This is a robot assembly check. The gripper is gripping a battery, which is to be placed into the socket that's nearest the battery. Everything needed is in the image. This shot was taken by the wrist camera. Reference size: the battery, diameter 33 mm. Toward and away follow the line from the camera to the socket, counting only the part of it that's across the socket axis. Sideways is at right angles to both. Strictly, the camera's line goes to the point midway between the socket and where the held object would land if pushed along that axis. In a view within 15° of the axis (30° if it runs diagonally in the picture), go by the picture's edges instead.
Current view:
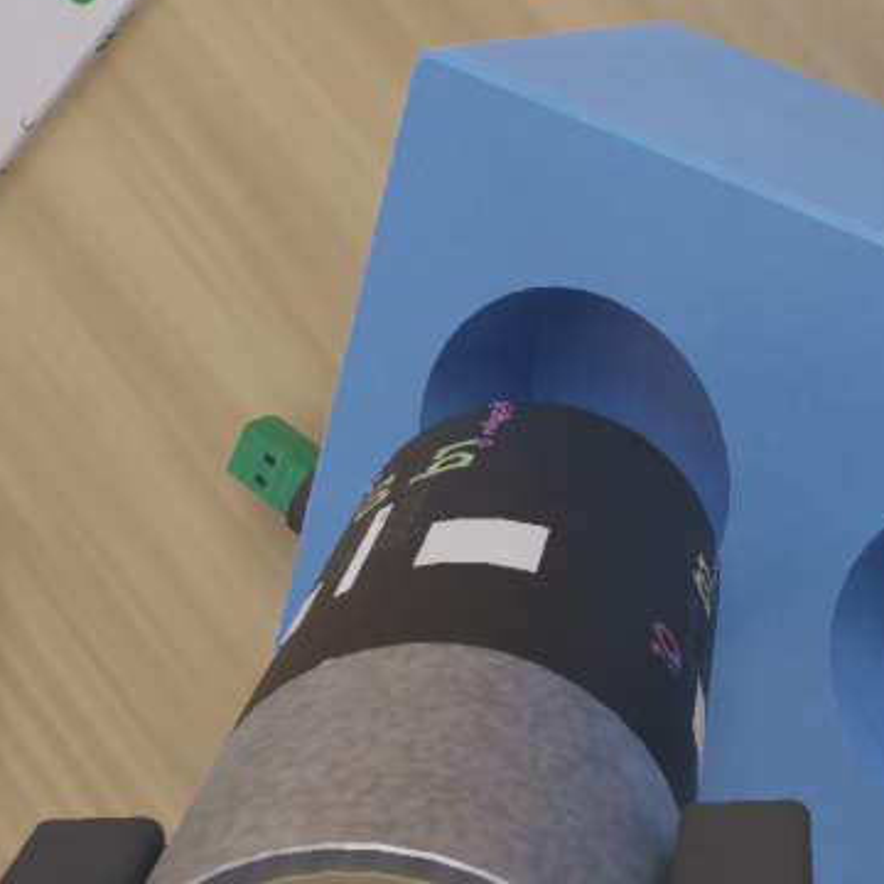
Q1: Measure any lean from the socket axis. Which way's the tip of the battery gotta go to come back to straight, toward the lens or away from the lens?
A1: Toward
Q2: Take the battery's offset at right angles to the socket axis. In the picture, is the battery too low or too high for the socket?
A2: It's too low in the picture.
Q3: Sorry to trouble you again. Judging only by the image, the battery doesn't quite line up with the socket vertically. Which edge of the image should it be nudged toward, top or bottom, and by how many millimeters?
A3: Top, 7 mm
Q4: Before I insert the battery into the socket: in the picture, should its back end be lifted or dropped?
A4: Lifted
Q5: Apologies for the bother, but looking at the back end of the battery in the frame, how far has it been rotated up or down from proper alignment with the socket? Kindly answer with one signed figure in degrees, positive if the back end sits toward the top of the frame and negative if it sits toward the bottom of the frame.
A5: -18°
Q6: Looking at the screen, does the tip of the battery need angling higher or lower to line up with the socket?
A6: Lower
